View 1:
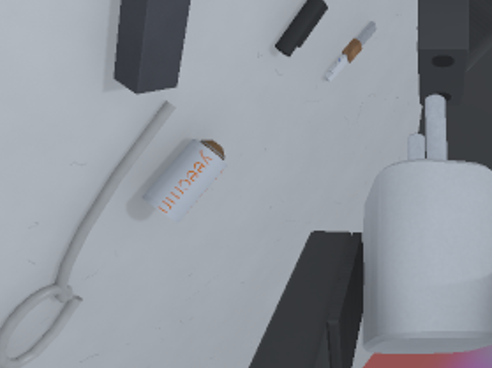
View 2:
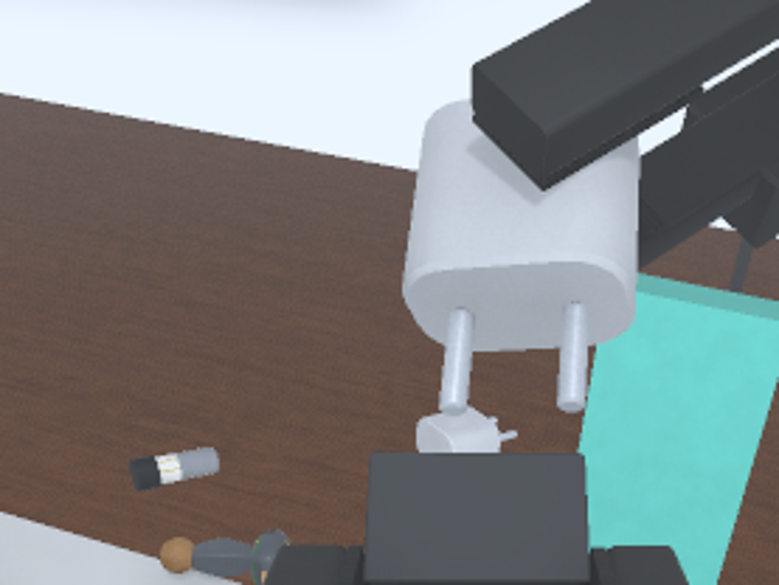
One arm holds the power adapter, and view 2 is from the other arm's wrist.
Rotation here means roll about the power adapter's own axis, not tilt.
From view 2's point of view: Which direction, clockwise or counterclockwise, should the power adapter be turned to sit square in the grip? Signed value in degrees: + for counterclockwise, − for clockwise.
-14
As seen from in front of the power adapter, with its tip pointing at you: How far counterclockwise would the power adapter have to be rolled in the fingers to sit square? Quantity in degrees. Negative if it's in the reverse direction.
-14
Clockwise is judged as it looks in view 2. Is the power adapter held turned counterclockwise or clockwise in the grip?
counterclockwise
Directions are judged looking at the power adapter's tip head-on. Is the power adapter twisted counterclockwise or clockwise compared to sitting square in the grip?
counterclockwise
